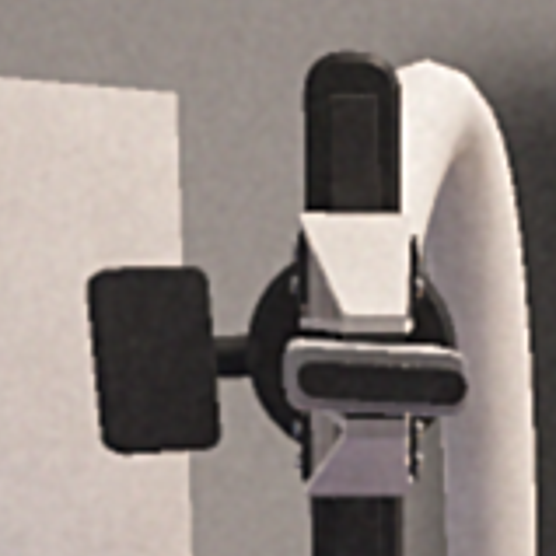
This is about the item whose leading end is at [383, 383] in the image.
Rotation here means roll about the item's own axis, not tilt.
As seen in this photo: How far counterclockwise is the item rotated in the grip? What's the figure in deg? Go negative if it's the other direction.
-2.6
